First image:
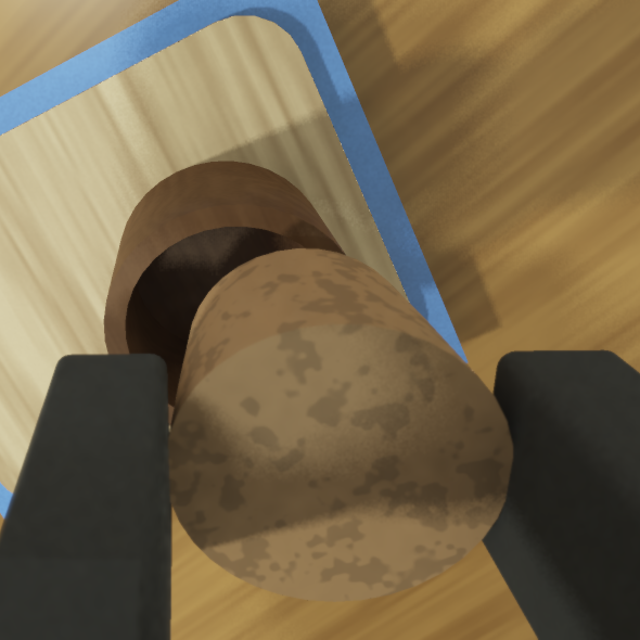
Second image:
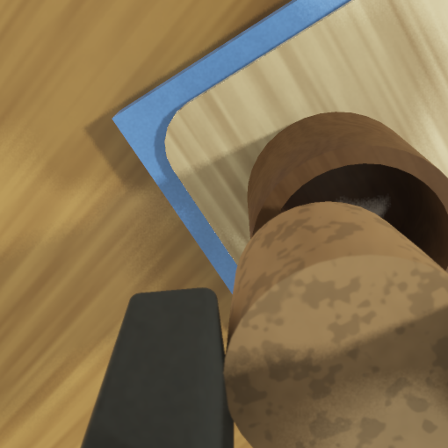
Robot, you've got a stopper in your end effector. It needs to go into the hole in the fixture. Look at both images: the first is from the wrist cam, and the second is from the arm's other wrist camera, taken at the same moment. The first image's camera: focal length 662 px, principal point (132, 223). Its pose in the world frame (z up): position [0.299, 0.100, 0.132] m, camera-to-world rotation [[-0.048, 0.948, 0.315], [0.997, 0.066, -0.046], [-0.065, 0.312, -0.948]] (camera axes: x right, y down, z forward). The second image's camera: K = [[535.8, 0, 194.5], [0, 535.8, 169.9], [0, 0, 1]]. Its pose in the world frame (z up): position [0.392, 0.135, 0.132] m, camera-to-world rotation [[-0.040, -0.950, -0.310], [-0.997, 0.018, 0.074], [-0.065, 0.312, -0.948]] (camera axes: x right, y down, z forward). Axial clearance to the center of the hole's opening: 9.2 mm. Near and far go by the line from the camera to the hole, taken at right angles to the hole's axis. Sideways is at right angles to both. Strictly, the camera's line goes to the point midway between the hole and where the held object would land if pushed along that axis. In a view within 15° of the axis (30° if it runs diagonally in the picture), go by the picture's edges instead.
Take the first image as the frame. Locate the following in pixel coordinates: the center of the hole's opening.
(234, 329)
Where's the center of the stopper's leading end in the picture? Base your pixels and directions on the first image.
(299, 350)
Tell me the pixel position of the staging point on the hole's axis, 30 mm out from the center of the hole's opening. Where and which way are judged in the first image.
(256, 456)
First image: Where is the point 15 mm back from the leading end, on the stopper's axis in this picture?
(317, 417)
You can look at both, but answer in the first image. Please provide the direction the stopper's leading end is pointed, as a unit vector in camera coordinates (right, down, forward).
[0.09, -0.34, 0.94]
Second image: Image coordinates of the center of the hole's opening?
(359, 249)
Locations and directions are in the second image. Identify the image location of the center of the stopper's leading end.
(323, 285)
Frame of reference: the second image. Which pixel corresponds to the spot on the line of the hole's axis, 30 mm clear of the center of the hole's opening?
(410, 350)
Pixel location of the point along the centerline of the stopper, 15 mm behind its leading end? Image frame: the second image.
(342, 335)
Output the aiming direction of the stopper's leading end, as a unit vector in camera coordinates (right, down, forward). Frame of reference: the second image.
[0.04, -0.28, 0.96]
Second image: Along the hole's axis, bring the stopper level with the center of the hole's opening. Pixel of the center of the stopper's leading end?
(315, 260)
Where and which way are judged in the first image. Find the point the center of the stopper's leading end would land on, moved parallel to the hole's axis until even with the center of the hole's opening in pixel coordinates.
(288, 320)
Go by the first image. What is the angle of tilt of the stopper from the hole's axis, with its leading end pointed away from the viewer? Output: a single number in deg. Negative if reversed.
-1
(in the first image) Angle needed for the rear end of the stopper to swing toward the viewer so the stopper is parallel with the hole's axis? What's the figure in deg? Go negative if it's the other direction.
+1
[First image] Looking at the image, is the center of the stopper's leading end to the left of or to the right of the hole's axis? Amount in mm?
Right, 8.3 mm
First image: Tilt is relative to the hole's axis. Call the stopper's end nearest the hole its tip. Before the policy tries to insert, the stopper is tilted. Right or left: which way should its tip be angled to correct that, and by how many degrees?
Left, 2 degrees
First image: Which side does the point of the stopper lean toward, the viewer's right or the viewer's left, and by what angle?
The viewer's right, 2°
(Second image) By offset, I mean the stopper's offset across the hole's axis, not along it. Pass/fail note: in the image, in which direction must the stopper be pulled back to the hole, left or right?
Right
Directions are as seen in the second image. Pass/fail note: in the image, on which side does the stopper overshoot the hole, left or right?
Left
